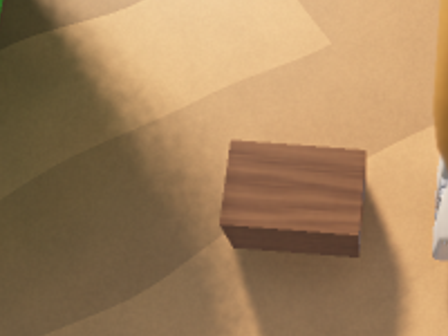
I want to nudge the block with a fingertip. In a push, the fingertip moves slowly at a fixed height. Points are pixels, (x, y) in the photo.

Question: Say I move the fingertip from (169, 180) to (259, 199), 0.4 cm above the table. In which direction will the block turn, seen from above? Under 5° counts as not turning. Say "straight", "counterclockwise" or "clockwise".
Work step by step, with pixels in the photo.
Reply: In the photo, it goes mostly right.
The center of mass is at (297, 200). Projected to the push's height, it's at (299, 207).
The push's line passes through the center of mass.
Pushing right, through the center of mass, slides it with almost no turn.
Answer: straight
